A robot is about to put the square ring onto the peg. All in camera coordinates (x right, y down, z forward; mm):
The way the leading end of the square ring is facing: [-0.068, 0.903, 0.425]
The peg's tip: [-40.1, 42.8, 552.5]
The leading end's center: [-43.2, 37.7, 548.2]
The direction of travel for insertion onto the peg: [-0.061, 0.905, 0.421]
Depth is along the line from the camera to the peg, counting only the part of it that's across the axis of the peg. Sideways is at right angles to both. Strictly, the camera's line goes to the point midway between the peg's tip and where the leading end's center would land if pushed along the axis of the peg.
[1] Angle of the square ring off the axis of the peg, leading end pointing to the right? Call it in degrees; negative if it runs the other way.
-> 0
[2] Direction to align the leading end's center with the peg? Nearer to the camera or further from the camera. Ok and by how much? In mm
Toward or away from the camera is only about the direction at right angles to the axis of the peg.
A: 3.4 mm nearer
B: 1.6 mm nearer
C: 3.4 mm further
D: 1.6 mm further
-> D
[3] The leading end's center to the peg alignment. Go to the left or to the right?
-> Right
